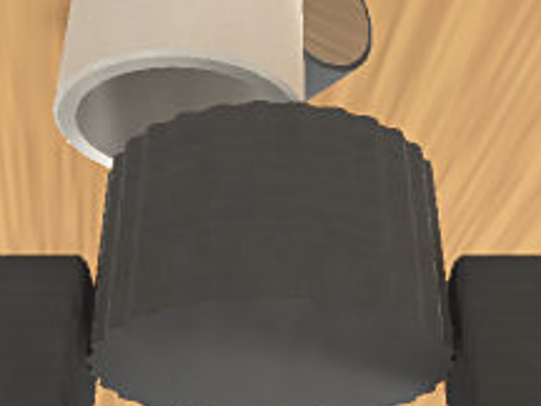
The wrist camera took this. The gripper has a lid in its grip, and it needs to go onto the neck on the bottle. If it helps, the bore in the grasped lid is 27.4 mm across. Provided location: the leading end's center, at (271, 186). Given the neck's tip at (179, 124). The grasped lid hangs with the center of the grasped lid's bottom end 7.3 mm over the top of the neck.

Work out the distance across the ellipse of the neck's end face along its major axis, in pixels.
242
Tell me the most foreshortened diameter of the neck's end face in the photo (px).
124
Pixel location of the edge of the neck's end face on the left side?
(58, 120)
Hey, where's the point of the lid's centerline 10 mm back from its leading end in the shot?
(271, 286)
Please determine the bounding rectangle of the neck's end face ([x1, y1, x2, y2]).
[57, 56, 298, 180]
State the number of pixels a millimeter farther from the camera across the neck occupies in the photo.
4.8
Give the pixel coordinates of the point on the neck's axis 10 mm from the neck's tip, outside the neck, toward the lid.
(173, 214)
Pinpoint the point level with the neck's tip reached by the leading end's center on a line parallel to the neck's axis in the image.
(270, 121)
